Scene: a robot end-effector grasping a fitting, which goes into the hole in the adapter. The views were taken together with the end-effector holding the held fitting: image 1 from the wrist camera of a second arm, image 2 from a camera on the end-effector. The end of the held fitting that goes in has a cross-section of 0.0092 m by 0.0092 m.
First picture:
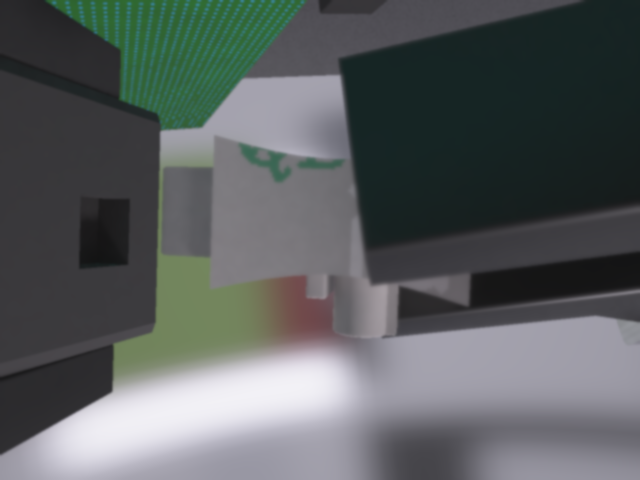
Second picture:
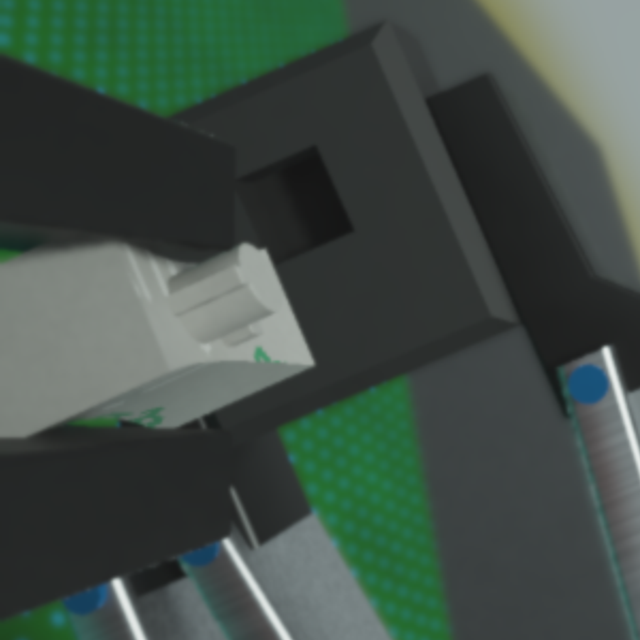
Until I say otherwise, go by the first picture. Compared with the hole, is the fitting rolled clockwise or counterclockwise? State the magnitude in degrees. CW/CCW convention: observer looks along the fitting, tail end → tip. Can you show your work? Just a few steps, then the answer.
Across its tip, its midline runs from (179, 250) to (181, 172)
Matched to the hole, that would run from (179, 250) to (182, 172)
So it's rolled about 1° counterclockwise
Answer: Counterclockwise, 1 degree
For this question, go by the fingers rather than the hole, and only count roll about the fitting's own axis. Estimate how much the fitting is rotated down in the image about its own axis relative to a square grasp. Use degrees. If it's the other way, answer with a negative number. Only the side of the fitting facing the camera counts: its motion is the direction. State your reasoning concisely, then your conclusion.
Across its tip, its midline runs from (179, 250) to (181, 172)
Square in the fingers, that would run from (172, 247) to (188, 177)
So it's rolled about 24° down in the image
Answer: 24
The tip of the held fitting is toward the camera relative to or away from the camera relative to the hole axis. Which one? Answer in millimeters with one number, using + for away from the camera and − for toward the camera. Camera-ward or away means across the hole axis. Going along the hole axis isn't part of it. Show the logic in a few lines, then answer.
The first picture: tip at (180, 211), hole at (106, 231)
The second picture: tip at (243, 341), hole at (293, 206)
Let g be the gap along the axis, d the offset away from the first picture's camera, and s the offset downward in the first picture
s ≈ -2.9 mm
In the first picture it looks 7.7 mm out along the axis: 0.76 g + 0.65 d + 0.01 s = 7.7
In the second picture it looks 12.8 mm across the axis (down is positive): -0.92 d - 0.4 s = 12.8
Solving: g = 21.0 mm, d = -12.7 mm
Answer: -12.7
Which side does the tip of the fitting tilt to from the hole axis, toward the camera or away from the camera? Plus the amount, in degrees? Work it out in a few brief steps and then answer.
Tip at (180, 211)
10 mm back along its center line: (266, 214)
If it were straight, that would be at (262, 213)
The difference has a component of 4.9 px away from the camera
At about 3.82 px/mm, that's 4.9 / 3.82 = 1.3 mm
Its tail end leans asin(1.3 / 10) = 7° that way, so its tip points toward the camera
Answer: Toward, 7 degrees
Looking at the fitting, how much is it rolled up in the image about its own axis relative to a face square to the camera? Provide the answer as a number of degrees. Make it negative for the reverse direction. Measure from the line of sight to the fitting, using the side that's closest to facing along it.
0
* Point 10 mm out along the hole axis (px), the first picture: (164, 234)
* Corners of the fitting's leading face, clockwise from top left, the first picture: (163, 168), (197, 175), (195, 248), (160, 252)
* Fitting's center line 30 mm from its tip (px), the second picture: (46, 340)
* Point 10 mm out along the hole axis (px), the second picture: (258, 205)
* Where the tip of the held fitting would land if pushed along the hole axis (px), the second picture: (318, 320)
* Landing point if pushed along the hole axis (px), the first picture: (35, 208)
